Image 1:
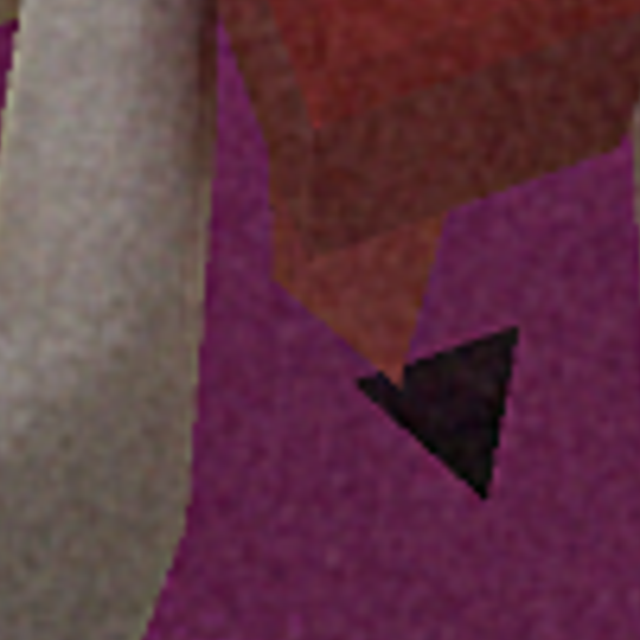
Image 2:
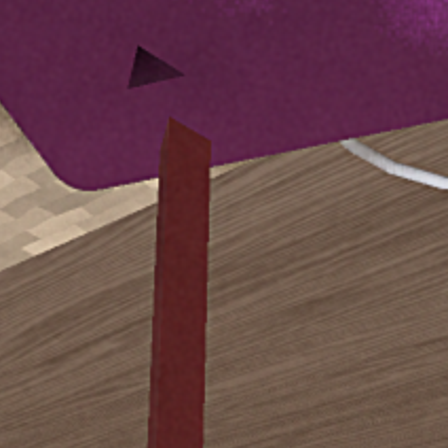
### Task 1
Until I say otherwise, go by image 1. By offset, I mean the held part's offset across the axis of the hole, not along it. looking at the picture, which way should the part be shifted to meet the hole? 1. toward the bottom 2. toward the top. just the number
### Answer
1
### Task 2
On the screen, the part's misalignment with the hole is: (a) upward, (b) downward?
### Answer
(a) upward
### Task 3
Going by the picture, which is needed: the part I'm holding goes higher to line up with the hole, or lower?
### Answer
lower
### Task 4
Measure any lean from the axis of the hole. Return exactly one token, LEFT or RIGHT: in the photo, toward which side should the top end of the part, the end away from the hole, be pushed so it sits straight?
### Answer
LEFT
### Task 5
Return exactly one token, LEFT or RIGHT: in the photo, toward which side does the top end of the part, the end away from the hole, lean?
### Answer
RIGHT
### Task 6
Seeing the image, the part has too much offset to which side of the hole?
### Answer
The left
